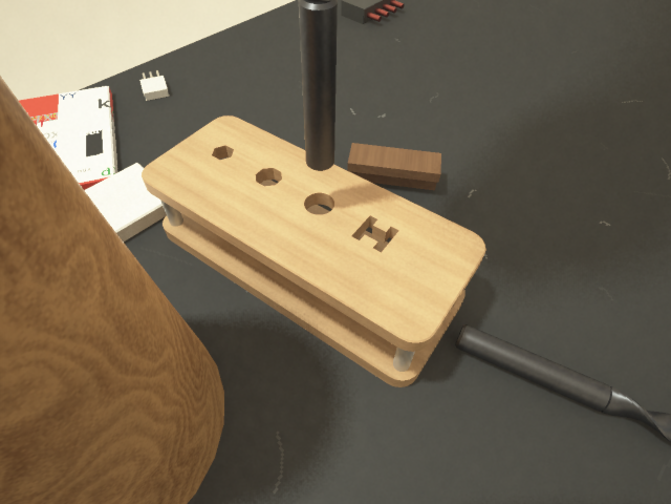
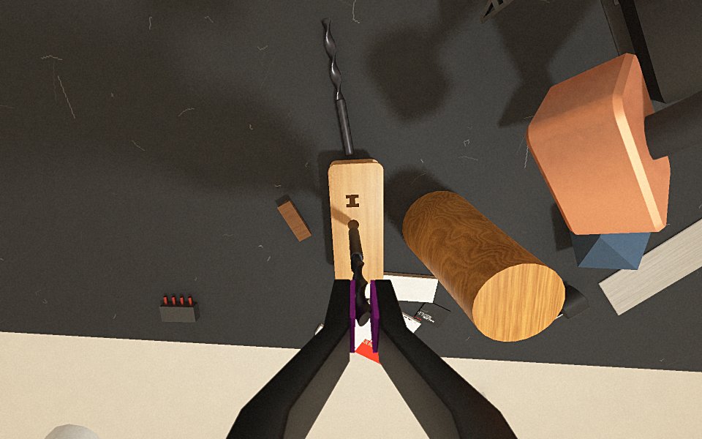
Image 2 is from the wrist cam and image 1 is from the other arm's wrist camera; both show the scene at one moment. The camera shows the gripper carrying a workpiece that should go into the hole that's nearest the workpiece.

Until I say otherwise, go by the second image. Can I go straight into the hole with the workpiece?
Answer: Yes. It's lined up and straight, so guide it straight in.
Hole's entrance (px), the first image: (319, 203)
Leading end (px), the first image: (320, 163)
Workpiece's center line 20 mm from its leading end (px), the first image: (319, 100)
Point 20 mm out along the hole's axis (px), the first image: (318, 152)
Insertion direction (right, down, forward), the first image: [-0.02, 0.62, 0.79]
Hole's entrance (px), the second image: (353, 225)
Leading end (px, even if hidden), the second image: (353, 231)
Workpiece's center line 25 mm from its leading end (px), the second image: (355, 245)
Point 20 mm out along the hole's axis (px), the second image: (354, 234)
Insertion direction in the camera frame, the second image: [-0.03, -0.32, 0.95]
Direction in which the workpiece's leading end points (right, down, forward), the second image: [-0.04, -0.32, 0.95]
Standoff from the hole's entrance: 16 mm
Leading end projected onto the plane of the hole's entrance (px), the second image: (352, 224)
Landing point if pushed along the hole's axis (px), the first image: (320, 203)
